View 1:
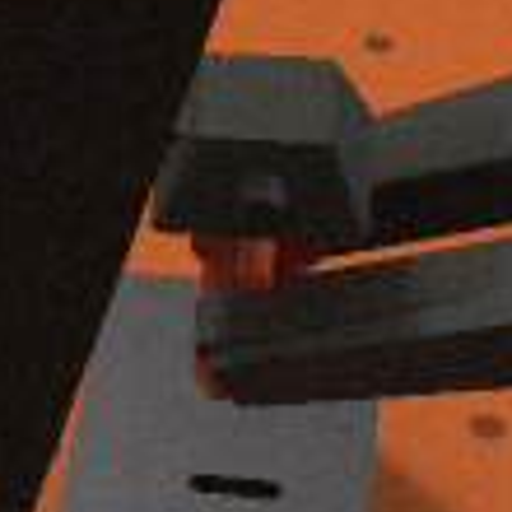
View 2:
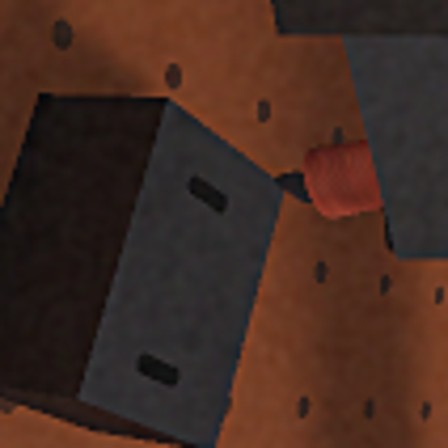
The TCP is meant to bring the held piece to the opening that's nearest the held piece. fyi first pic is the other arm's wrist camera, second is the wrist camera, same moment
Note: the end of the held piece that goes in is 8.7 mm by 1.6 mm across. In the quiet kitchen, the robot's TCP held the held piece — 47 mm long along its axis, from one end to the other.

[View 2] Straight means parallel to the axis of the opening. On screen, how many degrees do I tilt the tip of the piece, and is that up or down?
13°, up

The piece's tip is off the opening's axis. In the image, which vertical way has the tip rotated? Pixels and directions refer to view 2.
Down

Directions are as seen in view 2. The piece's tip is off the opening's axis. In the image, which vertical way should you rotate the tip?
Up

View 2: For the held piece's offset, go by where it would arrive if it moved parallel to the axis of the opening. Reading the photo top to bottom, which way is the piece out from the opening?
Toward the top

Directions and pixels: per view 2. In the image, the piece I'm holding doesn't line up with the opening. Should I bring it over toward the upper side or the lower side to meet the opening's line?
lower

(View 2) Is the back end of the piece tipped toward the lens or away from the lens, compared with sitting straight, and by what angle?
Away from the lens, 4°

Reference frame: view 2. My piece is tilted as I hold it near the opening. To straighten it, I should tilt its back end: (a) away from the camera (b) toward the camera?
b
